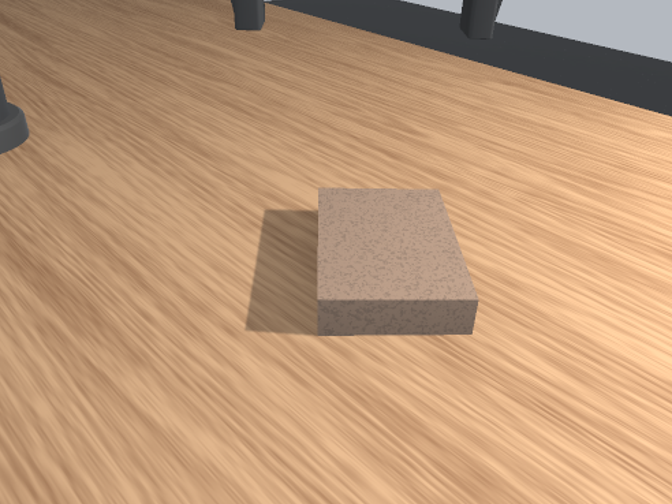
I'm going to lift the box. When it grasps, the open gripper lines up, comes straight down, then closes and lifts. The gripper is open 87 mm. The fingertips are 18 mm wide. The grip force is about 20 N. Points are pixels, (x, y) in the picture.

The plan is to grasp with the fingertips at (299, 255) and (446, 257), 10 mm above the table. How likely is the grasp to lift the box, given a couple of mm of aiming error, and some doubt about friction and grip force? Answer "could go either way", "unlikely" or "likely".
unlikely
